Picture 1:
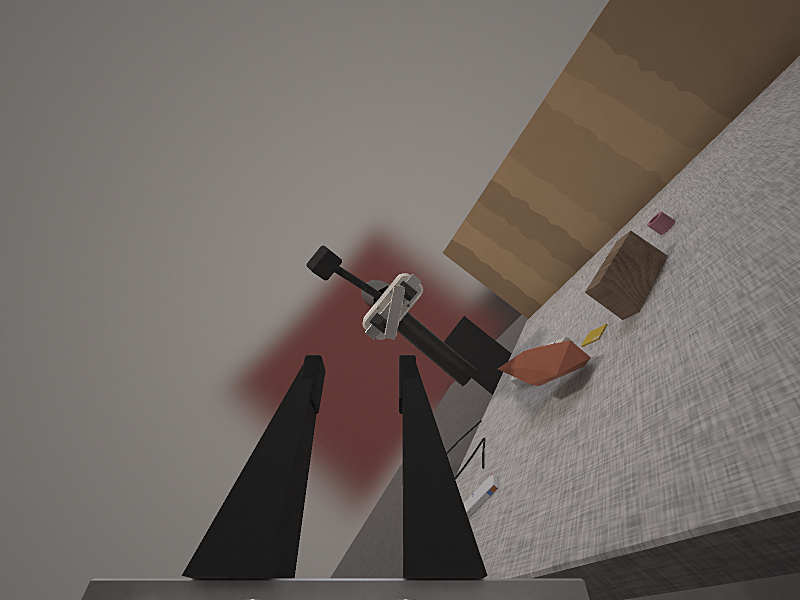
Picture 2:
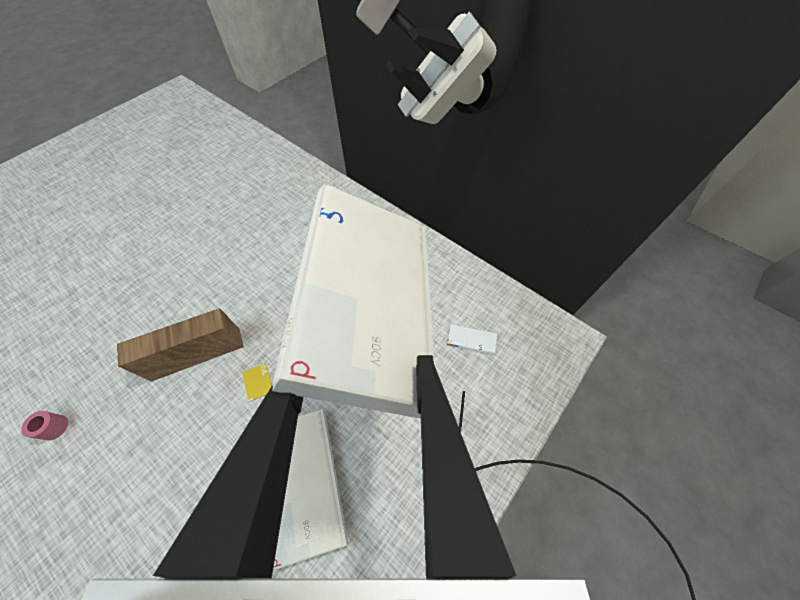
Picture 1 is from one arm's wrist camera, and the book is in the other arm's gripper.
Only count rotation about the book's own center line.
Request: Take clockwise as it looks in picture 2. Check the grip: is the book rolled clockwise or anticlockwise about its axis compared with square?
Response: Clockwise
